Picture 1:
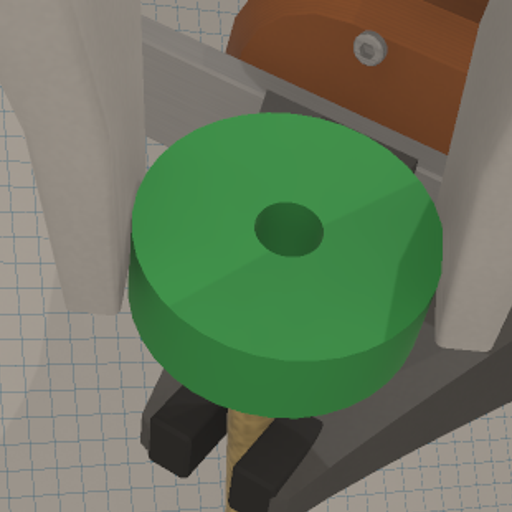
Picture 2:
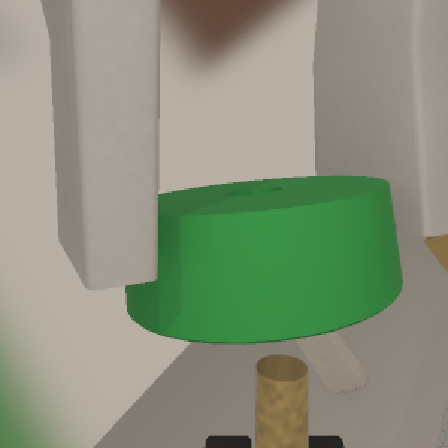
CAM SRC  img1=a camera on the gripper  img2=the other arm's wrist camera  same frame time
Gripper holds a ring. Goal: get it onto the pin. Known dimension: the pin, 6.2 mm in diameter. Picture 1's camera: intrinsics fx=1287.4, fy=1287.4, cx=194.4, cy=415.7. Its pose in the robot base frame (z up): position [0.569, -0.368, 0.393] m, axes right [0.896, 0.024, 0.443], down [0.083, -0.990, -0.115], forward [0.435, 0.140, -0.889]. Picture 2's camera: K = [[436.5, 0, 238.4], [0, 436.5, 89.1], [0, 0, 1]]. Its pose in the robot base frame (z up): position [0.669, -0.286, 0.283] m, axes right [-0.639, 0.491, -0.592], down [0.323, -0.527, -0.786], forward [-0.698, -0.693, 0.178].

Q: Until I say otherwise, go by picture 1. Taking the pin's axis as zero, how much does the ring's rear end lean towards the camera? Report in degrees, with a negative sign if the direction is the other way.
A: 4
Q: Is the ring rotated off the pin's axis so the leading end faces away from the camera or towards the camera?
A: away
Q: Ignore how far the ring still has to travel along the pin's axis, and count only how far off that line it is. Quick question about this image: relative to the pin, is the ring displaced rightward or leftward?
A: It's displaced rightward.
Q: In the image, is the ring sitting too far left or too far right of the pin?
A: Right
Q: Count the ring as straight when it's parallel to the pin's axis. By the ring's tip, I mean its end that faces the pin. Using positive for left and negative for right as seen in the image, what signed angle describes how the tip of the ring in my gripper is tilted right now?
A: 5°
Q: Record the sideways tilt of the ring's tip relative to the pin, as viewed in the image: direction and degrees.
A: Left, 5°
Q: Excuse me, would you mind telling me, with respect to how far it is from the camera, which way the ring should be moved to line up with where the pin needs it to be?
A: Farther from the camera
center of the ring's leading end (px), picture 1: (274, 293)
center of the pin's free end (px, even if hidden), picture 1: (255, 335)
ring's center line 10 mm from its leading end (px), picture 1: (287, 236)
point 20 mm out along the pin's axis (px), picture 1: (262, 215)
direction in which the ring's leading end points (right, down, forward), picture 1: [-0.08, 0.51, 0.86]
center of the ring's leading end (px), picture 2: (263, 283)
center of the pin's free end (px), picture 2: (281, 367)
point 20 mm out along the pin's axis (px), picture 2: (283, 196)
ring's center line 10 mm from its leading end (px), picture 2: (254, 200)
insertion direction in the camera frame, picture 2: [-0.02, 0.99, -0.11]
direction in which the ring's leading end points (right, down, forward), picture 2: [0.10, 0.99, -0.12]
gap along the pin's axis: 9.4 mm
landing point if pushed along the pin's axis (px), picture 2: (262, 365)
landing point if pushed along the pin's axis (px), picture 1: (271, 346)
